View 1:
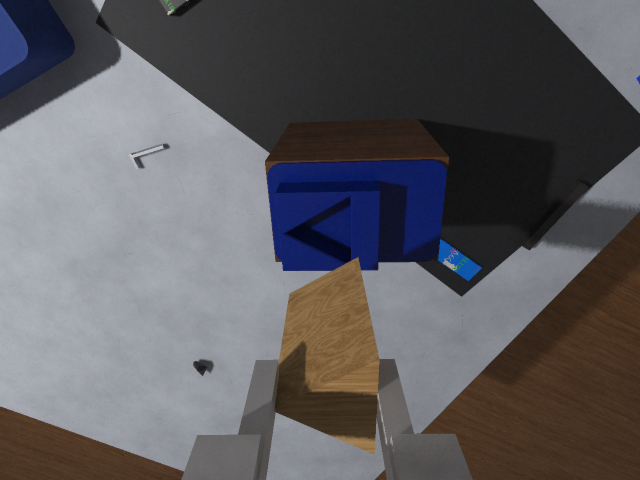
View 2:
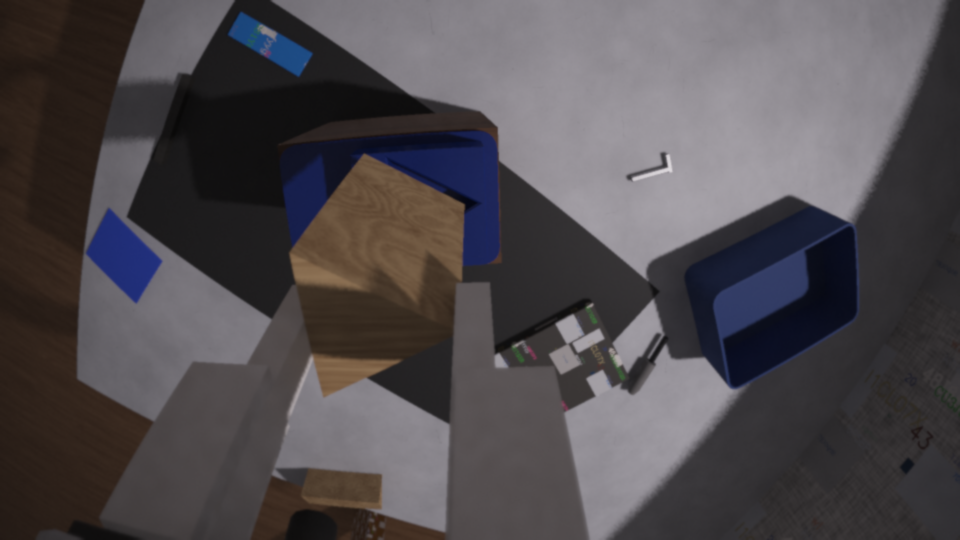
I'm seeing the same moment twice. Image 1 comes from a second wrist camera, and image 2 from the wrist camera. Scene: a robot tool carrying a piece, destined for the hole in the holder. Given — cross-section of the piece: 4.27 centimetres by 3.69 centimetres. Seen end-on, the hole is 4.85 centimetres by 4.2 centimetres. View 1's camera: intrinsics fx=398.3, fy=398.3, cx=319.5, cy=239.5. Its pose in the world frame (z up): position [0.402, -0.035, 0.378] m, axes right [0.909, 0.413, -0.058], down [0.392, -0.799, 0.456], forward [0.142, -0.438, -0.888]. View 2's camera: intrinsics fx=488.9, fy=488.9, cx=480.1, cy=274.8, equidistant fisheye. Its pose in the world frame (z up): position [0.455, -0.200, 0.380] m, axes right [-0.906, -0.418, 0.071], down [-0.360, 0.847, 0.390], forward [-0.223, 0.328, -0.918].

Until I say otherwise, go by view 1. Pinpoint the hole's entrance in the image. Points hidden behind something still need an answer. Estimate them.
(328, 233)
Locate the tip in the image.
(334, 293)
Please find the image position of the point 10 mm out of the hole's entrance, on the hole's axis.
(328, 240)
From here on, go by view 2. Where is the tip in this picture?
(400, 205)
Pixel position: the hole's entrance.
(420, 206)
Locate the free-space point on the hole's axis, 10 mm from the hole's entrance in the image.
(419, 212)
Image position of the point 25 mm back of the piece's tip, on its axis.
(390, 232)
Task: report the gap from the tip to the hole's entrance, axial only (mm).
47 mm
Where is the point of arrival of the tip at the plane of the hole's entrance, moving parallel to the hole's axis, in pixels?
(408, 180)
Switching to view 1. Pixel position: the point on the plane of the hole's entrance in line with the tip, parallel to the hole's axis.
(336, 251)
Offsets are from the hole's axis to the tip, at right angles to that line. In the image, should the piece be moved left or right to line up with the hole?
Left
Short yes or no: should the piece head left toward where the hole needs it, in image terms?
Yes
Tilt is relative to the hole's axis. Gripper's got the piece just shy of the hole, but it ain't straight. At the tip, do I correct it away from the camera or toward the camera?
Toward
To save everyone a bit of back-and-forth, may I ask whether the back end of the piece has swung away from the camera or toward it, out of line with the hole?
Toward
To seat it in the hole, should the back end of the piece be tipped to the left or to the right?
left
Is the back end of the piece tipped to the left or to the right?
right
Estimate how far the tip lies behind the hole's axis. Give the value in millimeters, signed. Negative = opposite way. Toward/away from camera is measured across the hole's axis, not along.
13
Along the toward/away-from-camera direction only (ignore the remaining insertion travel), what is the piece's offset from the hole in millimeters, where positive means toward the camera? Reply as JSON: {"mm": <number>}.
{"mm": -13}
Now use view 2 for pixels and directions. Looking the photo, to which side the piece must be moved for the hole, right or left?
Right
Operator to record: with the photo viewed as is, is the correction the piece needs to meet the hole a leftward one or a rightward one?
Rightward
